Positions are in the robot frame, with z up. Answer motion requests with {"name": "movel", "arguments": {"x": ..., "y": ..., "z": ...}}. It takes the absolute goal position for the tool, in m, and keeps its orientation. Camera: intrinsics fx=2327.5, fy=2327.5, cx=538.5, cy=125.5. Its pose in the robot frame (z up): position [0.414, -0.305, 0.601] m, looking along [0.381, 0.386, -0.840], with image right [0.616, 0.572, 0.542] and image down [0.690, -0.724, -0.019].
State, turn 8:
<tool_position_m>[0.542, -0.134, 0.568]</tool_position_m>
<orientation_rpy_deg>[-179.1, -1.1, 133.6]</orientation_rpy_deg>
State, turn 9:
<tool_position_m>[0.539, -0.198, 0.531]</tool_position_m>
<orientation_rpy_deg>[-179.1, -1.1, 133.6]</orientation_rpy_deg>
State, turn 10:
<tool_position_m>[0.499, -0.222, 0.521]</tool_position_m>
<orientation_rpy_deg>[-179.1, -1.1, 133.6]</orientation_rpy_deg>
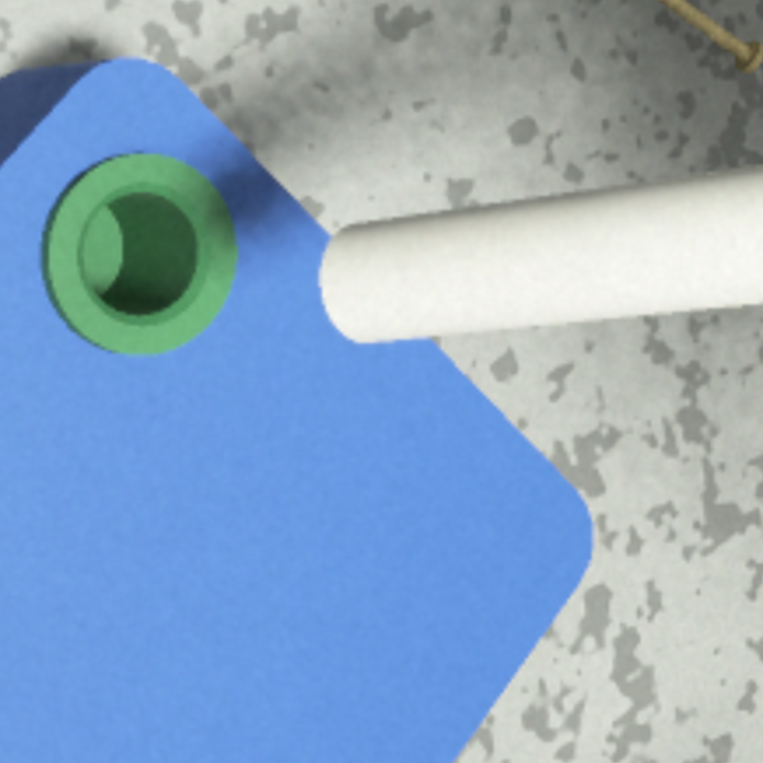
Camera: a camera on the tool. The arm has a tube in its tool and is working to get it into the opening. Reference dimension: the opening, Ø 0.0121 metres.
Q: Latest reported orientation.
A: [-179.1, -1.1, 133.6]
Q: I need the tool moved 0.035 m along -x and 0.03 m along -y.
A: {"name": "movel", "arguments": {"x": 0.464, "y": -0.252, "z": 0.521}}
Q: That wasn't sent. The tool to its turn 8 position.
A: {"name": "movel", "arguments": {"x": 0.542, "y": -0.134, "z": 0.568}}
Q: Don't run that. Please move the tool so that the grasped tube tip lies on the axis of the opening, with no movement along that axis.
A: {"name": "movel", "arguments": {"x": 0.498, "y": -0.221, "z": 0.521}}
